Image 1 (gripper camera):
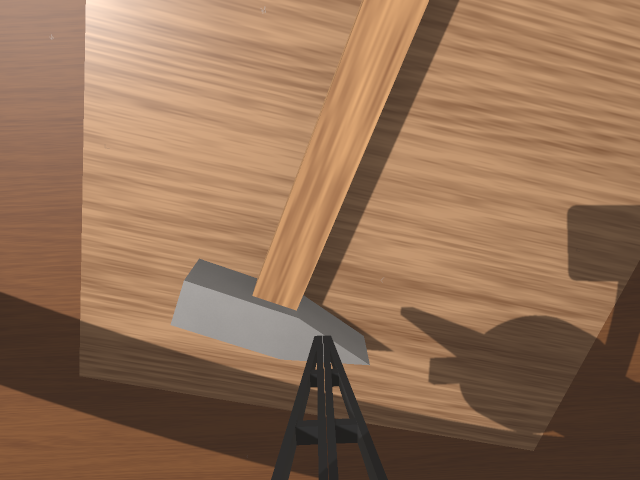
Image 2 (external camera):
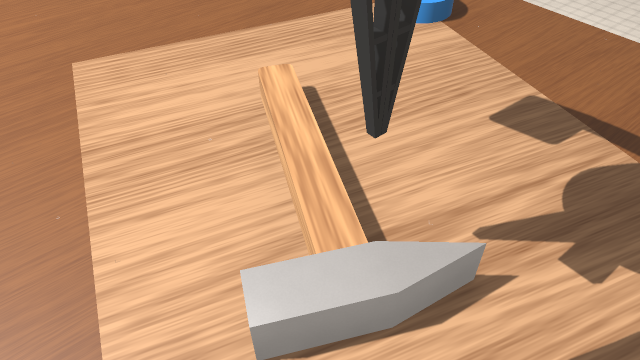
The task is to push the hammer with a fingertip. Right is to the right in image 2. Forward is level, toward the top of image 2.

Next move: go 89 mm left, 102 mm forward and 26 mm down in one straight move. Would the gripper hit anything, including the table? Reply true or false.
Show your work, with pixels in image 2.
Path of the gripper's tip: (376, 132) to (213, 65)
Height above the table: 73 mm to 48 mm
Nothing is in the way.
Answer: false
